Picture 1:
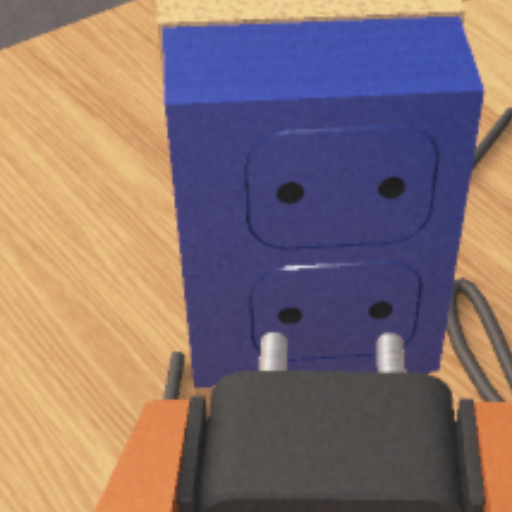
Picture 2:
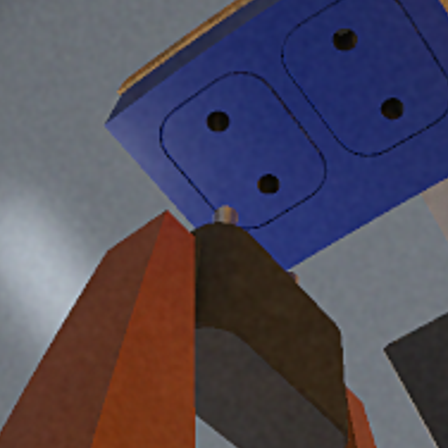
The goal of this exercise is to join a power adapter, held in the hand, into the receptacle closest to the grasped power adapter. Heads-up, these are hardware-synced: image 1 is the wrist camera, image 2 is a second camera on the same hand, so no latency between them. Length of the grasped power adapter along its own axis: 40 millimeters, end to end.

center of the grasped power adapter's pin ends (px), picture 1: (332, 340)
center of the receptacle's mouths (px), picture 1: (341, 190)
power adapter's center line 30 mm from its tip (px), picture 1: (331, 480)
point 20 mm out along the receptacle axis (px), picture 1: (354, 265)
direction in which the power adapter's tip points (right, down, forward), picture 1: [0.01, -0.71, 0.71]
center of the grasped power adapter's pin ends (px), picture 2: (258, 247)
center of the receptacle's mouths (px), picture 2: (243, 153)
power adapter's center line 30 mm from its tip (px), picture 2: (253, 361)
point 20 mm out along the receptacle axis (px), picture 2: (239, 191)
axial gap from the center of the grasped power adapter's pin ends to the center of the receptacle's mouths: 36.3 mm
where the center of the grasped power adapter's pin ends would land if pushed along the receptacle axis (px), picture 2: (262, 169)
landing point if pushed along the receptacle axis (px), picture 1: (310, 196)
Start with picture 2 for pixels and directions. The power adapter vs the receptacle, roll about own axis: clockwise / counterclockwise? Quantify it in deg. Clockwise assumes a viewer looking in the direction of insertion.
counterclockwise, 1°
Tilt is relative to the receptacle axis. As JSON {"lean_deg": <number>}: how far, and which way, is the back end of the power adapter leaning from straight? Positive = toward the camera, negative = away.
{"lean_deg": -8}
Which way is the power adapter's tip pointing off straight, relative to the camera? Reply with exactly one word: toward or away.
toward
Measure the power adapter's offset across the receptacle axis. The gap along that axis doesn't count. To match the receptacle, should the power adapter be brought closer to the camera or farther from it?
Closer
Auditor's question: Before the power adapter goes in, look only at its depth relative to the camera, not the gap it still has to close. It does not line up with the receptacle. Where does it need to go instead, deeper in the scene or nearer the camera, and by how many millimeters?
Nearer the camera, 3.7 mm
